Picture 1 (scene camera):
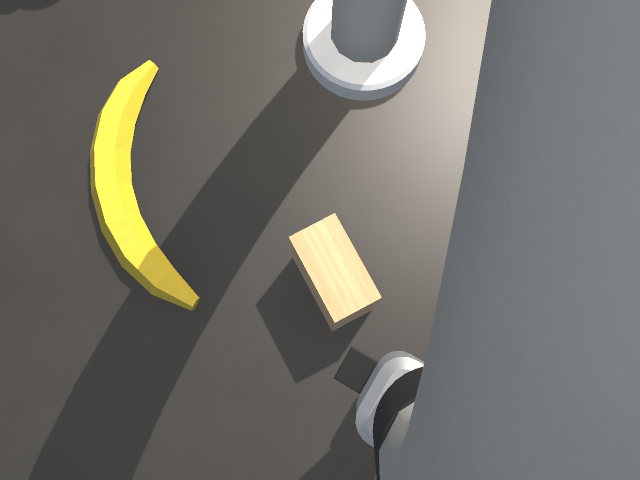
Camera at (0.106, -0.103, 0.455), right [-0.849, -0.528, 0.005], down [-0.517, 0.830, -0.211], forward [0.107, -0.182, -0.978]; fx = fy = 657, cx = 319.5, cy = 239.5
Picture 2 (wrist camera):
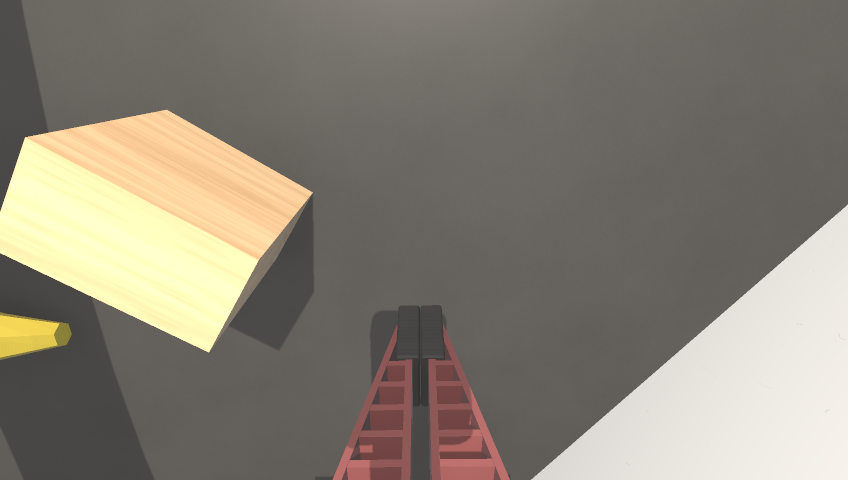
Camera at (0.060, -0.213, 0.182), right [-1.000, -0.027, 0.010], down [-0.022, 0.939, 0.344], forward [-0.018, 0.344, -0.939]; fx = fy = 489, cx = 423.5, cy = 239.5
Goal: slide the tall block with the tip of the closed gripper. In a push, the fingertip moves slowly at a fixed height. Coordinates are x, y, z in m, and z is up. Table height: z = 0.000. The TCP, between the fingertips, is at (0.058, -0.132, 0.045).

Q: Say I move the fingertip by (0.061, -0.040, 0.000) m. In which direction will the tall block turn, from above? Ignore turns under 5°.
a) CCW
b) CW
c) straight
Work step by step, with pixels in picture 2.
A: The push goes from (420, 328) to (211, 203).
In picture 2, it goes mostly left.
The center of mass is at (184, 214). Projected to the push's height, it's at (168, 225).
The push's line passes above the center of mass.
Pushing left, above the center of mass, turns it counterclockwise.
Answer: a

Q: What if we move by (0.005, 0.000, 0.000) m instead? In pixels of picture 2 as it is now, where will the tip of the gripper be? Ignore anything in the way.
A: (404, 328)
